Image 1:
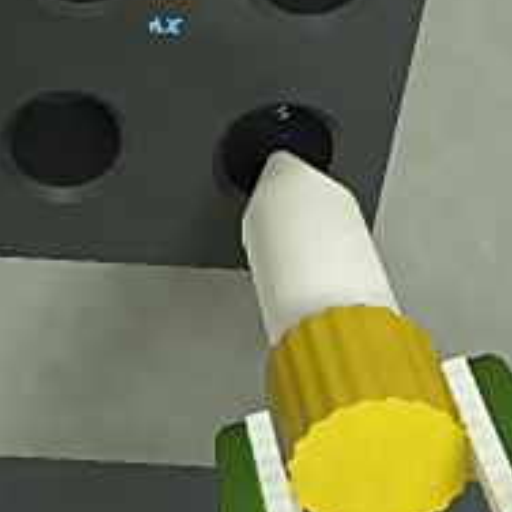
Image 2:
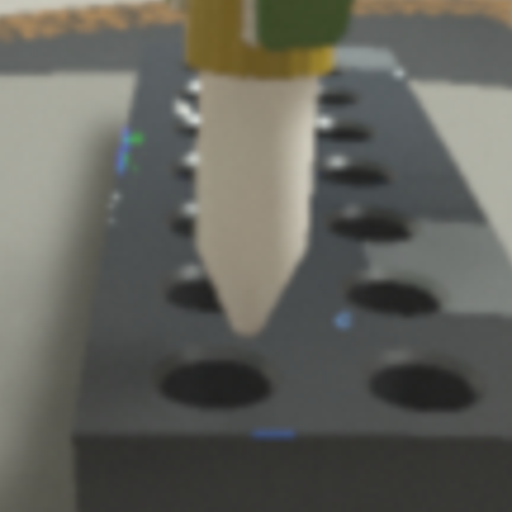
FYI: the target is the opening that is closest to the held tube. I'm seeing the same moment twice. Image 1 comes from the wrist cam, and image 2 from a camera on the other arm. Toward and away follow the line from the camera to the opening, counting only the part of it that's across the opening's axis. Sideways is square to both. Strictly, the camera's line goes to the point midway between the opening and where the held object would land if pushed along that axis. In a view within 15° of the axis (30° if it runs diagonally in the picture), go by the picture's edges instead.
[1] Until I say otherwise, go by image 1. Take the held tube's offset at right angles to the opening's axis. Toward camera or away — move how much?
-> 4 mm away from the camera.
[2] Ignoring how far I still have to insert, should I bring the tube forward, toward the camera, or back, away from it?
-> I should bring it back.
